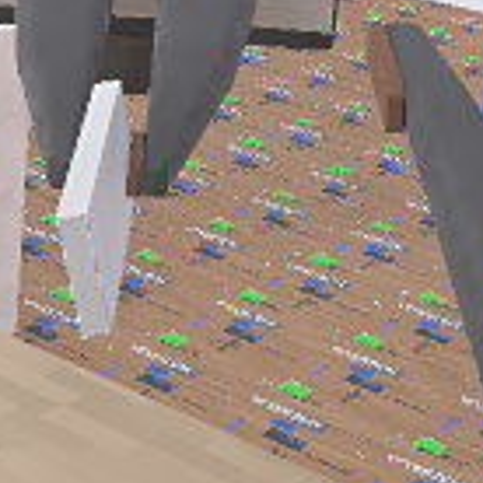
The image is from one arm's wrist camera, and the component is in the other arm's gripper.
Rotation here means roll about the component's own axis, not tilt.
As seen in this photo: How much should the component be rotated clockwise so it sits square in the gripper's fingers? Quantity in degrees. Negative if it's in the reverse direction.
15

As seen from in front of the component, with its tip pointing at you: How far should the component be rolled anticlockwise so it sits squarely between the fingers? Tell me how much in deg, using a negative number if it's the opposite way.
-15

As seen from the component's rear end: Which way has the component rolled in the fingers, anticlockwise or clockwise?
clockwise
